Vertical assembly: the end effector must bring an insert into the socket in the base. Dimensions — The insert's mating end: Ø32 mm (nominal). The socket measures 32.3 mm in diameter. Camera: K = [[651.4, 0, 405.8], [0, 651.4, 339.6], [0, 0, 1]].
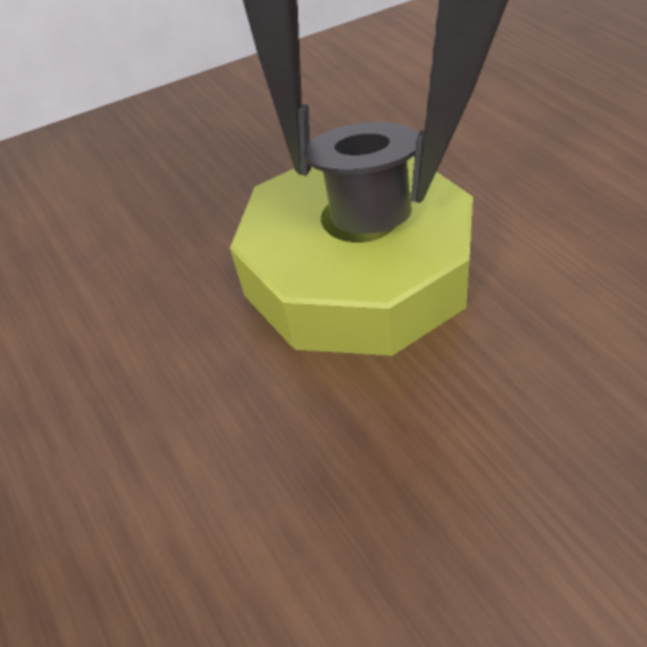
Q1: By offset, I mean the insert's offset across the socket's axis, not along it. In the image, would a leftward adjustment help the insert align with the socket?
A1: Yes

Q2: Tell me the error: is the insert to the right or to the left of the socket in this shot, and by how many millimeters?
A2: To the right, 4.5 millimeters

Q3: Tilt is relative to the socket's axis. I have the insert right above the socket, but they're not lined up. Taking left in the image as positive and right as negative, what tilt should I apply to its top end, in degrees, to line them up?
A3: -3°

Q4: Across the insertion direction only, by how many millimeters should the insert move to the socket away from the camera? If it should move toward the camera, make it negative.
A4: +4.5 mm

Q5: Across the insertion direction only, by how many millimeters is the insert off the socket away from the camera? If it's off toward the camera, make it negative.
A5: -4.5 mm

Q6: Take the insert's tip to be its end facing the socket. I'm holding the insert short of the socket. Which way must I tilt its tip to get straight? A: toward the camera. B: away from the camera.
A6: B
